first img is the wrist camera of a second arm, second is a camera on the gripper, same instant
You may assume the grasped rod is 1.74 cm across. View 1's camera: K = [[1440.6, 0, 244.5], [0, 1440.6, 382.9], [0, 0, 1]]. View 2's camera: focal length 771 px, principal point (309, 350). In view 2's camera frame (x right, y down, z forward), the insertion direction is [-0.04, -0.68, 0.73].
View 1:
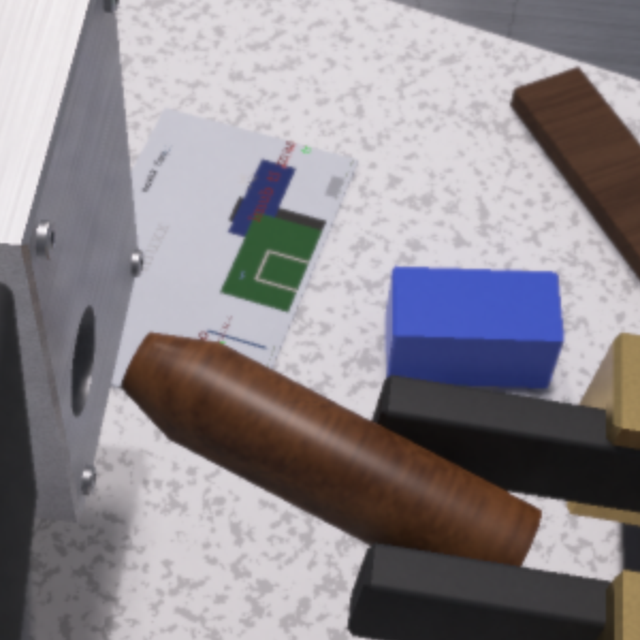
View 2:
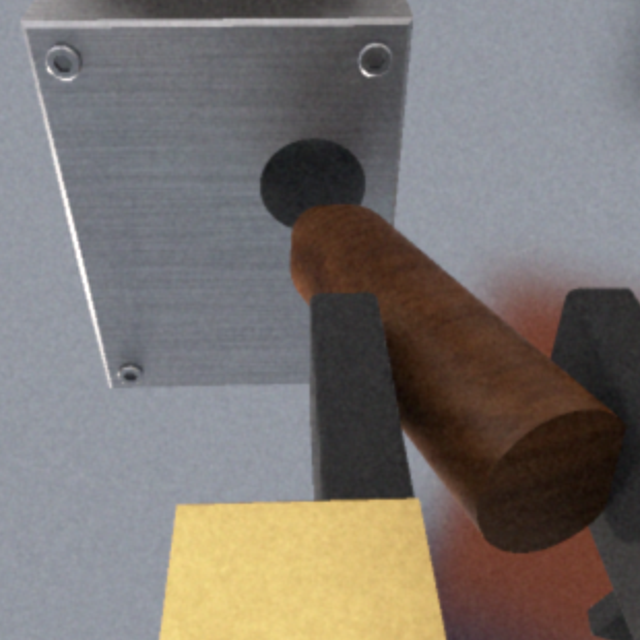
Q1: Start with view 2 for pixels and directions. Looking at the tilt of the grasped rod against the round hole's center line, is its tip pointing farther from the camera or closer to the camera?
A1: farther

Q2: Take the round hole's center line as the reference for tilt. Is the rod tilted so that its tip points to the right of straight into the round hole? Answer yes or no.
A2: no

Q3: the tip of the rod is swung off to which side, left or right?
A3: left

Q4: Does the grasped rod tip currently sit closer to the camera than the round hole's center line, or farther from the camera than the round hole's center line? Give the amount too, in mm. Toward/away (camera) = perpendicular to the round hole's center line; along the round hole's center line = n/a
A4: farther, 3.6 mm

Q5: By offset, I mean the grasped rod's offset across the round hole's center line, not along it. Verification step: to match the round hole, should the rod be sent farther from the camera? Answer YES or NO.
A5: NO

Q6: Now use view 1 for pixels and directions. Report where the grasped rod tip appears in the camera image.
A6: (135, 360)

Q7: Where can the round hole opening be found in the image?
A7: (83, 361)

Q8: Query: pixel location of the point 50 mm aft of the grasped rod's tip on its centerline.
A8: (419, 508)

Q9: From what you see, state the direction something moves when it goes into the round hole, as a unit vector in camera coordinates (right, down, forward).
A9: [-0.99, -0.12, 0.07]

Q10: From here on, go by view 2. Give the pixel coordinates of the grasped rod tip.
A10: (319, 234)

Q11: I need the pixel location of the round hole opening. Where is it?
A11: (312, 187)

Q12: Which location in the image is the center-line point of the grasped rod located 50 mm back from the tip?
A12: (470, 393)

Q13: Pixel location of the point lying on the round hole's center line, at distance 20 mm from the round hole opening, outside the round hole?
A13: (317, 256)

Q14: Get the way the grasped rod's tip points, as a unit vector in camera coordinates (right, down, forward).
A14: [-0.33, -0.49, 0.81]

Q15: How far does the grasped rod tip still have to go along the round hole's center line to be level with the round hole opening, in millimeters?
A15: 8.9 mm

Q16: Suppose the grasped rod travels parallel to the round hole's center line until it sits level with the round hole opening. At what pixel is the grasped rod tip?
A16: (317, 205)

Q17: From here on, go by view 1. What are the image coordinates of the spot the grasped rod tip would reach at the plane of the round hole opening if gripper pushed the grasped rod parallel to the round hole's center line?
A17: (80, 353)
